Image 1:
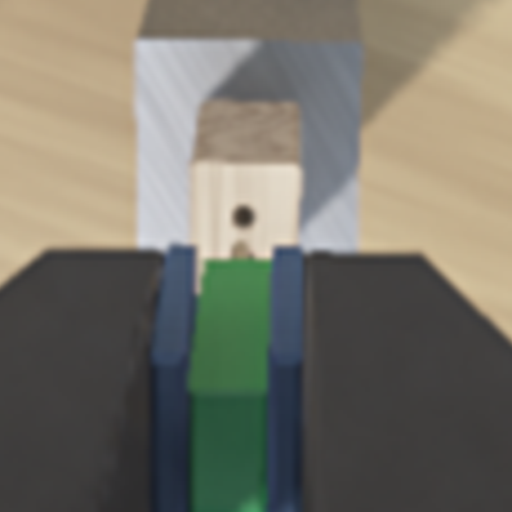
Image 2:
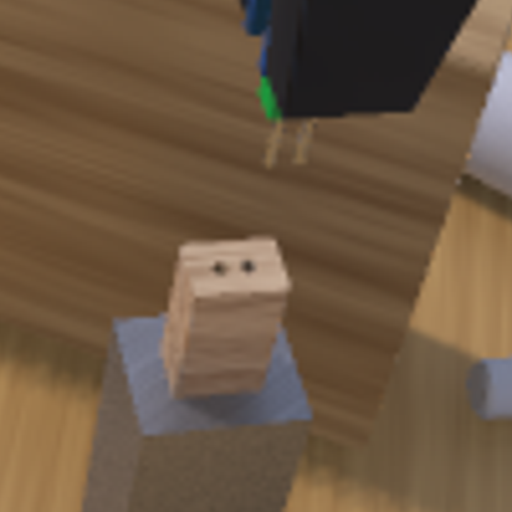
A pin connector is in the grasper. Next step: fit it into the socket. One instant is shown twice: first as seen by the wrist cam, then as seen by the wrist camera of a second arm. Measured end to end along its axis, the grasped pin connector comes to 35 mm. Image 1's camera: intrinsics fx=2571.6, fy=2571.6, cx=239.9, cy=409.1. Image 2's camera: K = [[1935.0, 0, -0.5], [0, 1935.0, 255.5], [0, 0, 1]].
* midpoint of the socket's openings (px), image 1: (243, 239)
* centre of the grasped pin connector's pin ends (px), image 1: (239, 274)
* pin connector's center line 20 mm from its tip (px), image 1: (233, 369)
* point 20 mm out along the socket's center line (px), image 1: (238, 321)
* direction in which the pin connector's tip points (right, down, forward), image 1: [0.02, -0.35, 0.94]
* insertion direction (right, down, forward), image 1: [0.02, -0.35, 0.94]
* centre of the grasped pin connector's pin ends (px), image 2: (283, 161)
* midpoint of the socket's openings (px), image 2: (235, 267)
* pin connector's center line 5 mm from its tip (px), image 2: (291, 131)
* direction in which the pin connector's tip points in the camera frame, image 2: [-0.06, 0.65, 0.75]
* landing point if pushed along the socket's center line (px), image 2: (258, 265)
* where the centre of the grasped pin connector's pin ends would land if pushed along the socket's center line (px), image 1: (244, 203)
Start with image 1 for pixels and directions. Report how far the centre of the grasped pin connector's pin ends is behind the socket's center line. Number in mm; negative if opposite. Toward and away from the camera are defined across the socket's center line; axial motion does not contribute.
-2.9
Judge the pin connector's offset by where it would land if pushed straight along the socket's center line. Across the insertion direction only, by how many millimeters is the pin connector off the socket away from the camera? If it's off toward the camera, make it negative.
-2.9 mm
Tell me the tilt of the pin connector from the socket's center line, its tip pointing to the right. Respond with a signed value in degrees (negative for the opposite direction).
0
